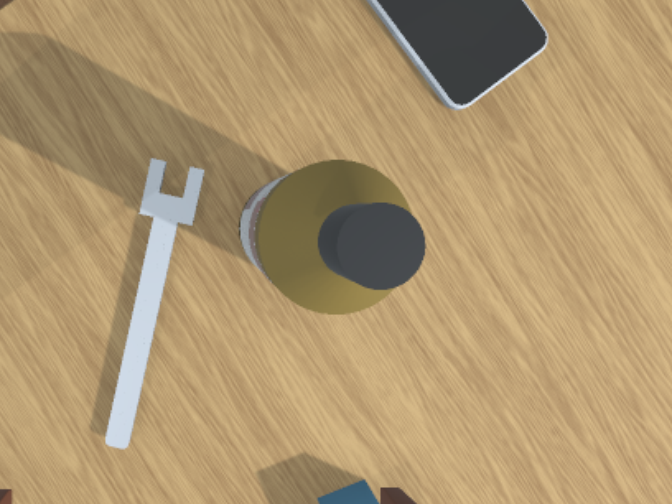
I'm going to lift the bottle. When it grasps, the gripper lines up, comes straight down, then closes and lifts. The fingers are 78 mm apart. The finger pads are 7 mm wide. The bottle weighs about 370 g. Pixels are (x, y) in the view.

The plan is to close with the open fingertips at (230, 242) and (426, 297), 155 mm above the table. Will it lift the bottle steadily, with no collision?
No.
